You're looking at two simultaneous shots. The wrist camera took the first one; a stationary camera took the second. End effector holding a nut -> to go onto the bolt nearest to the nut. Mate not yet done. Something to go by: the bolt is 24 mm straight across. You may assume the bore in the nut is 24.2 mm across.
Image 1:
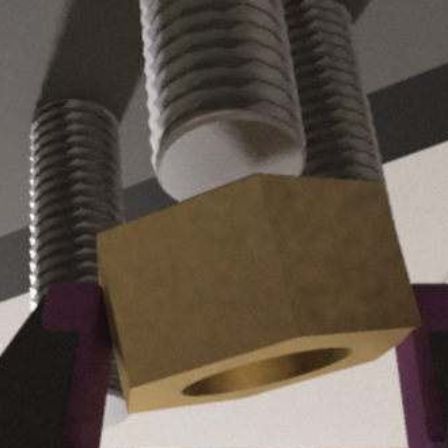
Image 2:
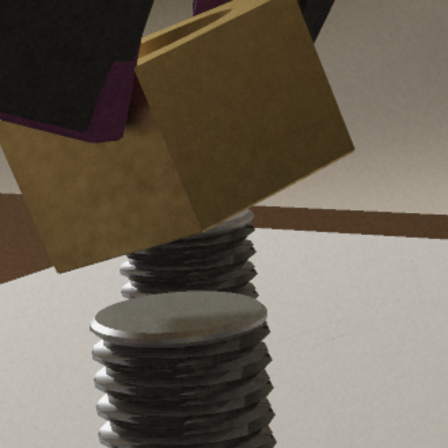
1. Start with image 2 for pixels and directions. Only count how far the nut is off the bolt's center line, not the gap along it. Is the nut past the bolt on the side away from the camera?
No
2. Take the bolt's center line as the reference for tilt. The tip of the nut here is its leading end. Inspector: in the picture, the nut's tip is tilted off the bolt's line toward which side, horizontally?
Right
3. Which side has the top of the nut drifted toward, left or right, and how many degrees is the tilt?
Left, 19°
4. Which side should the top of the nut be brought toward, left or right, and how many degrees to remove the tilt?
Right, 19°
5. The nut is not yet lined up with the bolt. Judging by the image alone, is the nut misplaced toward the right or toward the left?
Toward the right
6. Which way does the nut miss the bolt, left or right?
right
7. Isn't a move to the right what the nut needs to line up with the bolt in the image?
No
